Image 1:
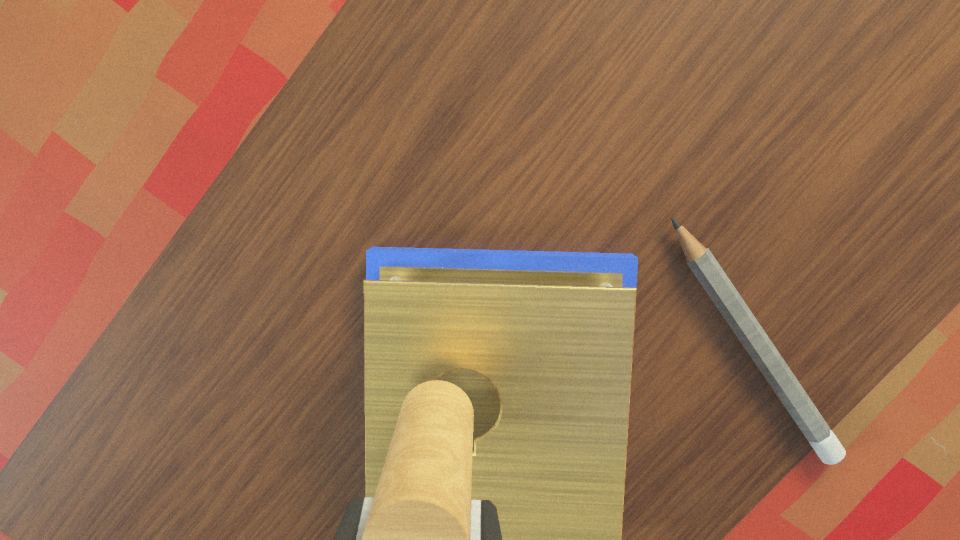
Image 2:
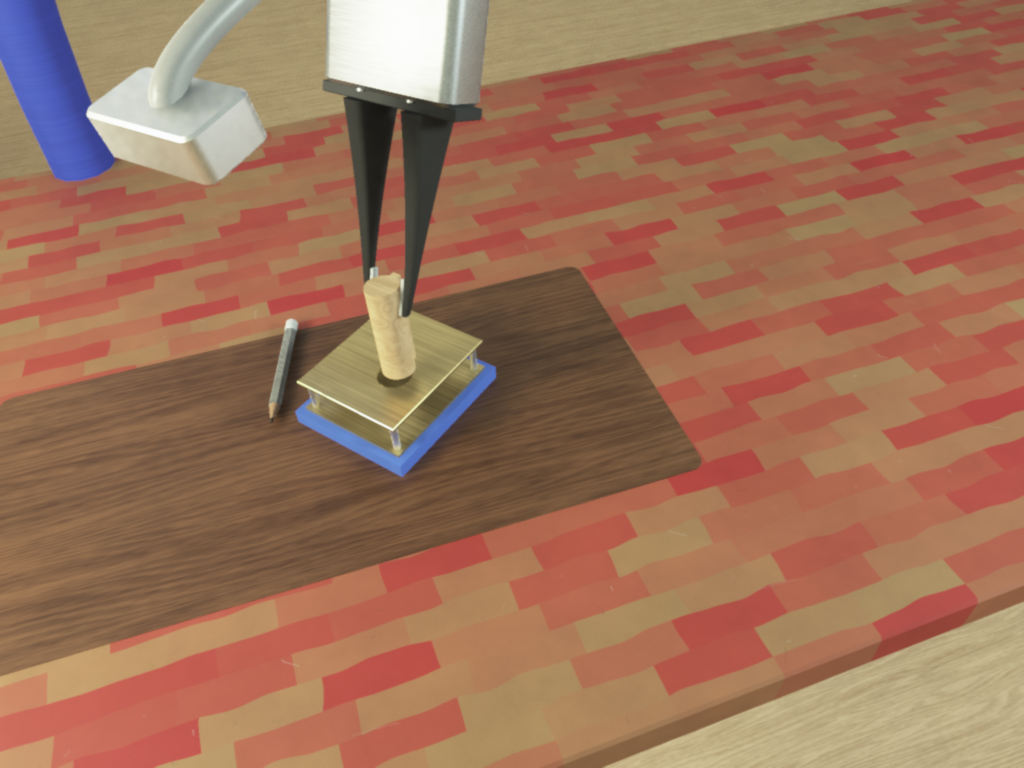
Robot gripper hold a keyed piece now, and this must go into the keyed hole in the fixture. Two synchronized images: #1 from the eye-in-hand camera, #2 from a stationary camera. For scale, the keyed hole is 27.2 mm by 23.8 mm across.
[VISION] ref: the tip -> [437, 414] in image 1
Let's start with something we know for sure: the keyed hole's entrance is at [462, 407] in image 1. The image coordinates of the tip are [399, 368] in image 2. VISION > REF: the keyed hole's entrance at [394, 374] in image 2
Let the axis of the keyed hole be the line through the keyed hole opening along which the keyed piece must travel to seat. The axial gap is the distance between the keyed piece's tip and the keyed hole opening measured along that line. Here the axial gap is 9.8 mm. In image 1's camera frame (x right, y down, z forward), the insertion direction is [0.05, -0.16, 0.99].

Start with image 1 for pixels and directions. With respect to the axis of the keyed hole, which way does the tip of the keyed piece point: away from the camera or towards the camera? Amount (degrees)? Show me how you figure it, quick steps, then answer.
If it were straight, the keyed piece would be seen about 23° from end-on
It's seen about 24° from end-on
Its tail end leans 24 - 23 = 1° away from the camera, so its tip points towards the camera
So: Towards, 1°
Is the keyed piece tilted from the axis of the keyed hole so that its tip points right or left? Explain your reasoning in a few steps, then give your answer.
Tip at [437, 414]
50 mm back along its center line: [421, 508]
If it were straight, that would be at [411, 503]
The difference has a component of 10.8 px right
At about 4.54 px/mm, that's 10.8 / 4.54 = 2.4 mm
Its tail end leans asin(2.4 / 50) = 3° that way, so its tip points left
So: Left
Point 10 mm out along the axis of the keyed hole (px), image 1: [459, 419]
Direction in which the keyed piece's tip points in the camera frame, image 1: [0.01, -0.19, 0.98]
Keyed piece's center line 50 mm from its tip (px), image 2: [385, 305]
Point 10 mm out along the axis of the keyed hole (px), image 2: [392, 363]
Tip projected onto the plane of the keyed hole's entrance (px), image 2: [401, 378]
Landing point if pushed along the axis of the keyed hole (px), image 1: [440, 402]
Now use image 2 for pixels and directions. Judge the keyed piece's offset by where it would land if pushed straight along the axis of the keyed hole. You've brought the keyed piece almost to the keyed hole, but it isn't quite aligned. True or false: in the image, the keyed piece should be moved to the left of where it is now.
True
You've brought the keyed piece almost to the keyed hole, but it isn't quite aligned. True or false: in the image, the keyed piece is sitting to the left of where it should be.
False
